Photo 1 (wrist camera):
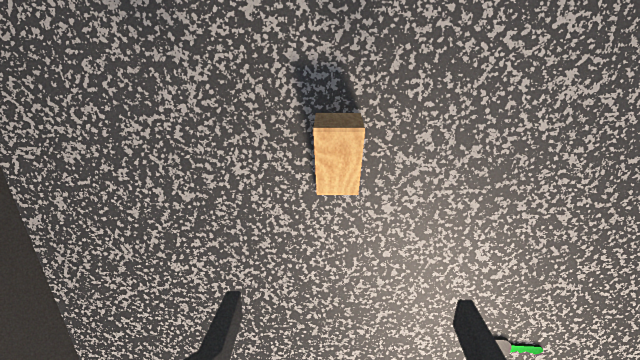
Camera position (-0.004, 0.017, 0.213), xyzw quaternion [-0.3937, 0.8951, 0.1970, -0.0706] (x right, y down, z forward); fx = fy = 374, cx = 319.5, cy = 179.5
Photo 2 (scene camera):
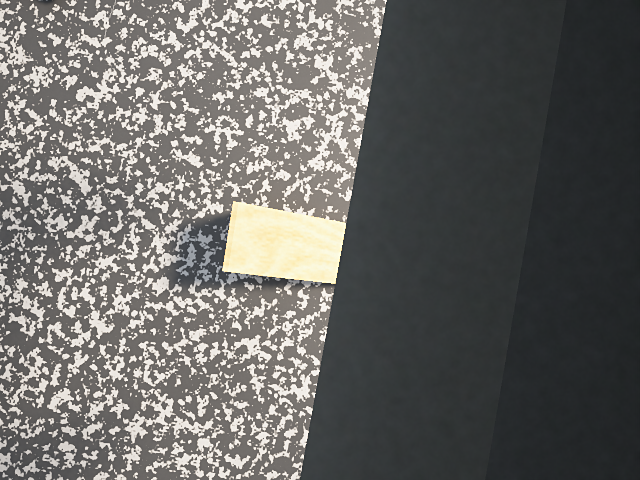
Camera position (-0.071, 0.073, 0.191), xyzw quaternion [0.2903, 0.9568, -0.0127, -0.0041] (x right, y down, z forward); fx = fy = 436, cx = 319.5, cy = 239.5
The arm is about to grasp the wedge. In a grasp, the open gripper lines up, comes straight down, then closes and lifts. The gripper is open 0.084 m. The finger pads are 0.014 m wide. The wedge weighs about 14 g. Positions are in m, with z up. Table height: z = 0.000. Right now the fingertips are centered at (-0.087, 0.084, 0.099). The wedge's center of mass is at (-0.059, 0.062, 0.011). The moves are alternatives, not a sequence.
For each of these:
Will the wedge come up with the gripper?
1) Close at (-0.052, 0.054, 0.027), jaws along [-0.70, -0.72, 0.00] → Yes.
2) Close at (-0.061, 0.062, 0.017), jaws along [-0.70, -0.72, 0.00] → Yes.
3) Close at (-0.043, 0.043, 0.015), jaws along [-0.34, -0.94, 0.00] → No.
